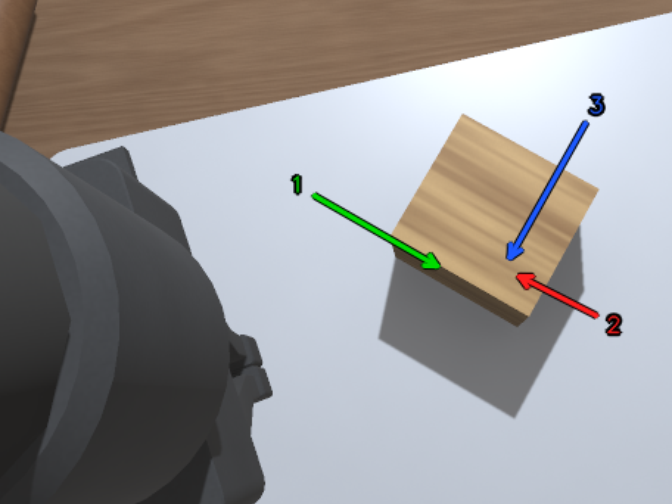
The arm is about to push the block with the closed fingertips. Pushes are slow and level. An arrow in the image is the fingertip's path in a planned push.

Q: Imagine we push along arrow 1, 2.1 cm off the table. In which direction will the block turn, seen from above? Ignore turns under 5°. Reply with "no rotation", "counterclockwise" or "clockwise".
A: counterclockwise
